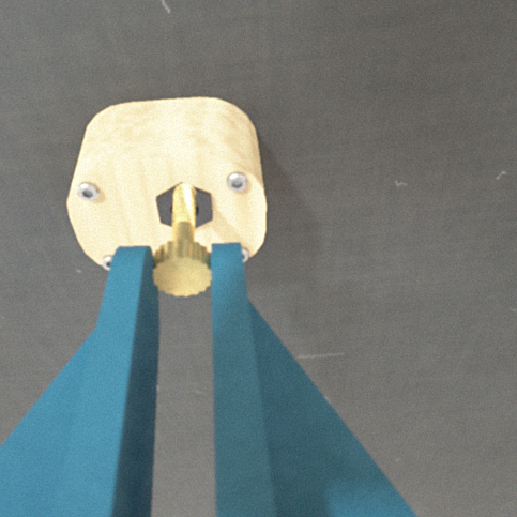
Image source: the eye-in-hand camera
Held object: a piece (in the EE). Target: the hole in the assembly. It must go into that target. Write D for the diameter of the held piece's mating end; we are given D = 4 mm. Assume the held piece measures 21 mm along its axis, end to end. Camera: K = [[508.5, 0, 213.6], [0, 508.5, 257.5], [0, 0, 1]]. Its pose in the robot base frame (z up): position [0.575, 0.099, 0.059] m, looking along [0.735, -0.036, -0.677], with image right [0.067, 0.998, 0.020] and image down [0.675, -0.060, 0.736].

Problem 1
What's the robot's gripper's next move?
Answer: Move the piece 5.6 mm away from the viewer. Then push it straight in.
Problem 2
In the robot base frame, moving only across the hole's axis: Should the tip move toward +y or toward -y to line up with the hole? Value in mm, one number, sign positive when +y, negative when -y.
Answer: -0.6
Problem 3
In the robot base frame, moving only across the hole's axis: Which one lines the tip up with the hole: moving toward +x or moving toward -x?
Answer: +x
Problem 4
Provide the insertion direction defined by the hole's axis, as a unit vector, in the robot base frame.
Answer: [0.00, 0.00, -1.00]
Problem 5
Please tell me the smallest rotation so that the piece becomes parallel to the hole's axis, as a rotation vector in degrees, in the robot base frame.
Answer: [0, 0, 0]
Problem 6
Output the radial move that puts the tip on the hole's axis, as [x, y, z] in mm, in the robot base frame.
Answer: [5.6, -0.6, 0.0]
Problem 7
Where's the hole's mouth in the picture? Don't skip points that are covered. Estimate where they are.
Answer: (184, 210)
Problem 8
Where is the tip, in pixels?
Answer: (184, 191)
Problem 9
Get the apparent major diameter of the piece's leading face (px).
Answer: 21 px
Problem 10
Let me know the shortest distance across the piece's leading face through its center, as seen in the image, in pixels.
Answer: 16 px
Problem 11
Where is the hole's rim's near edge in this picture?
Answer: (185, 199)
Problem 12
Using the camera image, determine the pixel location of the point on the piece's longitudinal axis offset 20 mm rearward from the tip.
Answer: (182, 272)
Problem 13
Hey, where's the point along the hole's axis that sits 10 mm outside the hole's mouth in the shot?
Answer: (183, 247)
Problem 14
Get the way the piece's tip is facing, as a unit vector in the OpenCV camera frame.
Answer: [-0.02, -0.74, 0.68]
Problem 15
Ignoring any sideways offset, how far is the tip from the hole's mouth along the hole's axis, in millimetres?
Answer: 1.0 mm
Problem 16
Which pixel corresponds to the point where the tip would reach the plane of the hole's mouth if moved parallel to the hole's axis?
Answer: (184, 188)
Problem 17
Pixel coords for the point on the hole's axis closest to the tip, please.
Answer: (184, 213)
